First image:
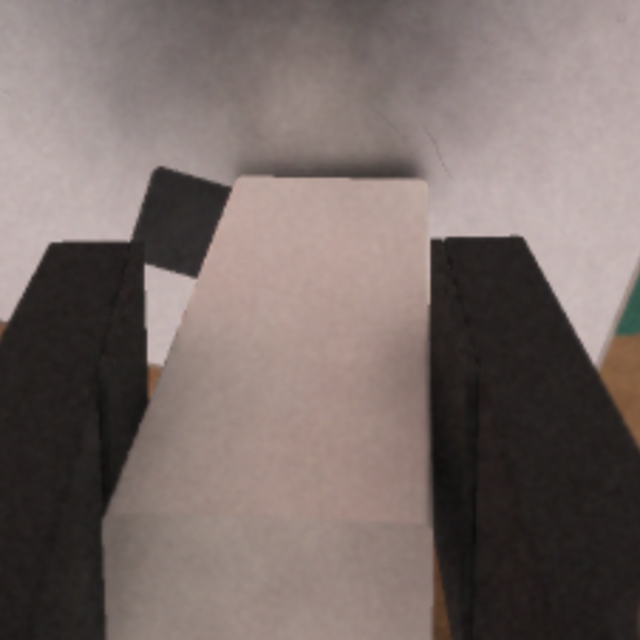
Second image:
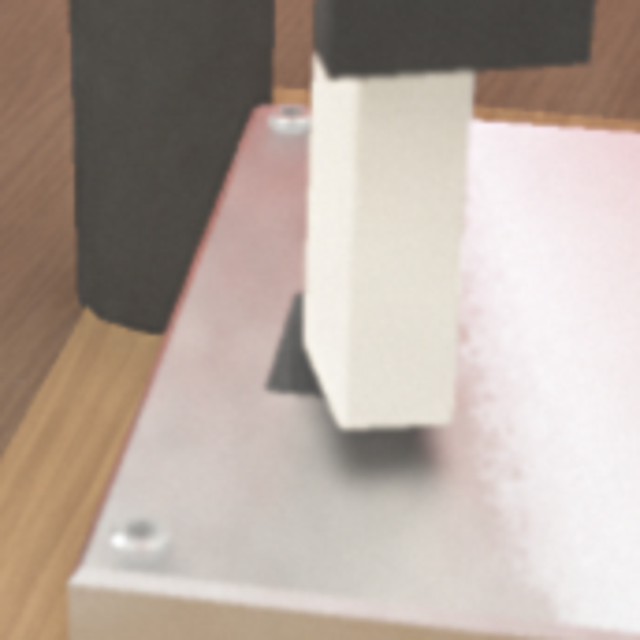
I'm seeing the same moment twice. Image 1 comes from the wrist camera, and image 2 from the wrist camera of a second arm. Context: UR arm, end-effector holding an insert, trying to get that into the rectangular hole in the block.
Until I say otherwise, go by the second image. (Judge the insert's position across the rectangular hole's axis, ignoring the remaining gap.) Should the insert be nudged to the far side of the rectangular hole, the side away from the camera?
Yes
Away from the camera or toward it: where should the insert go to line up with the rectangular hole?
Away from it
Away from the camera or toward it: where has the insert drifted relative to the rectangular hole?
Toward it
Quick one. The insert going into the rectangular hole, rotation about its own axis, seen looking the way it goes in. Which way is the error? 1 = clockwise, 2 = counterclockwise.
2
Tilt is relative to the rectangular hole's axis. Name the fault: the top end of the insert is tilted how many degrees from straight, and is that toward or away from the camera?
6 degrees away from the camera
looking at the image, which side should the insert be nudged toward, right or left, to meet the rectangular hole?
left
